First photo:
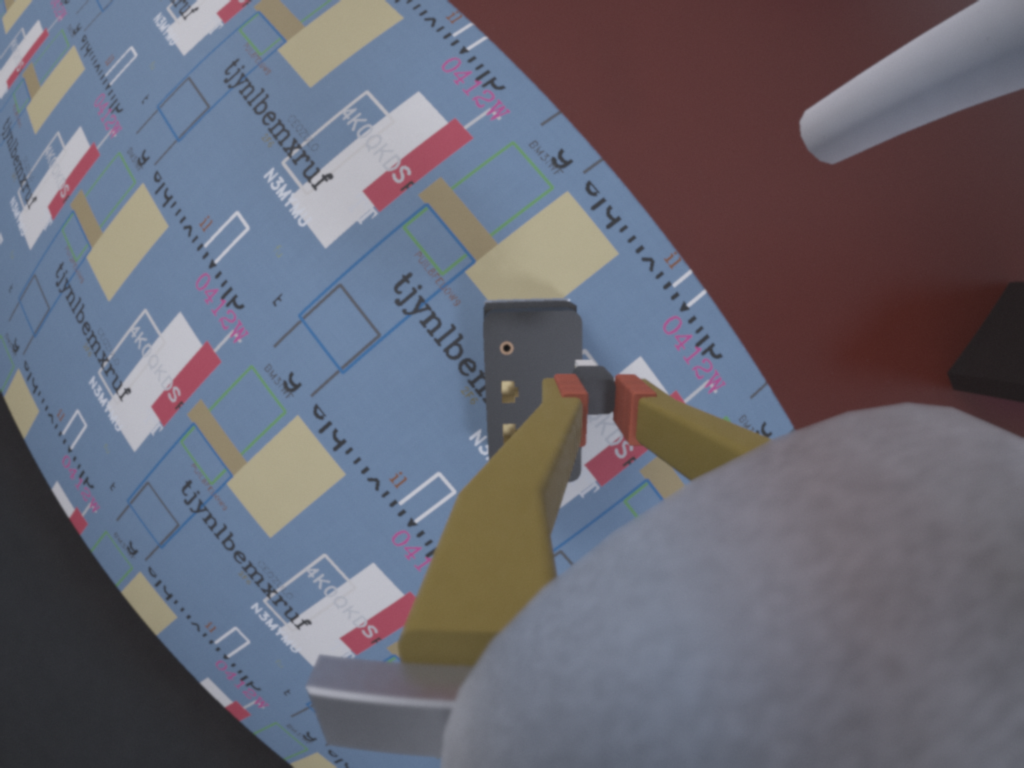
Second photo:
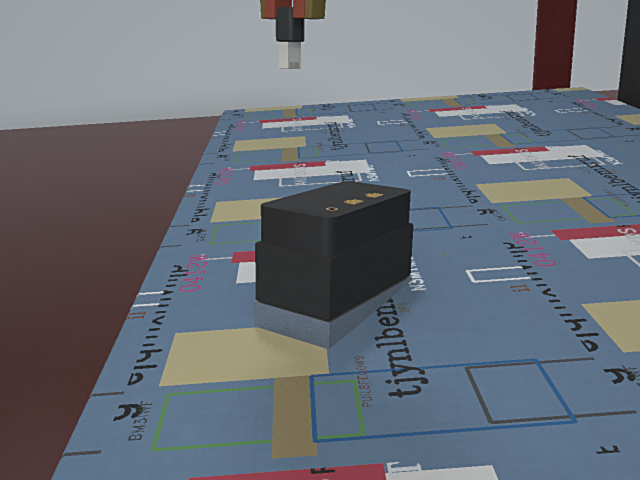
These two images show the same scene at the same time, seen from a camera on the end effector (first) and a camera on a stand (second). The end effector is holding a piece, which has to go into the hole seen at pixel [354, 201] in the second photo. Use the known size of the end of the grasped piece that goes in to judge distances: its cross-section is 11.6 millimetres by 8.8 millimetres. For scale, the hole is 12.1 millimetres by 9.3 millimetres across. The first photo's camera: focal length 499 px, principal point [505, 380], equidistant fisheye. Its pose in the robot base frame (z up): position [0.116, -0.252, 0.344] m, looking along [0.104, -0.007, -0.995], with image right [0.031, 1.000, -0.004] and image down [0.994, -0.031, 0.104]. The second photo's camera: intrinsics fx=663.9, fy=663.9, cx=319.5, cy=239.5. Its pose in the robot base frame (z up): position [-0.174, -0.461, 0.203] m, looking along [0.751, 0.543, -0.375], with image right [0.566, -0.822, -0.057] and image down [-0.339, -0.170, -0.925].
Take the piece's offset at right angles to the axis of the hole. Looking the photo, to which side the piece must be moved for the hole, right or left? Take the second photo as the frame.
Right

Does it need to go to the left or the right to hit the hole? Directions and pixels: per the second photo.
right

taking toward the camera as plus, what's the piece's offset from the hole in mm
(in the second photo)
+5.6 mm

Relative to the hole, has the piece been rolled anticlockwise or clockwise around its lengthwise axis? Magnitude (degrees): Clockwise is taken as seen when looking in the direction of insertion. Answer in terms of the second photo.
2 deg clockwise

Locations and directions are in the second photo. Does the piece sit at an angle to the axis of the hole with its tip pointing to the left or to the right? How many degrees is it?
0 deg
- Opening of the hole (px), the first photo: [508, 392]
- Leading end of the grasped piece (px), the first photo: [583, 374]
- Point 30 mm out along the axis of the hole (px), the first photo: [508, 407]
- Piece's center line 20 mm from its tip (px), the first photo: [591, 387]
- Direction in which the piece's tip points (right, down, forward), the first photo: [0.00, -0.23, 0.97]
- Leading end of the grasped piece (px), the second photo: [289, 68]
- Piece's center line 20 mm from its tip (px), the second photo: [290, 32]
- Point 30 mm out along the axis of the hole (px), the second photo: [355, 152]
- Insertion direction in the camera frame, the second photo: [-0.02, 0.96, 0.27]
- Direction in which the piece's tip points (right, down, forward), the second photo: [-0.02, 0.96, 0.27]
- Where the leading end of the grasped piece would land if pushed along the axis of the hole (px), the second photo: [289, 202]
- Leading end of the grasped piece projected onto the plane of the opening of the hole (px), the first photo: [561, 342]
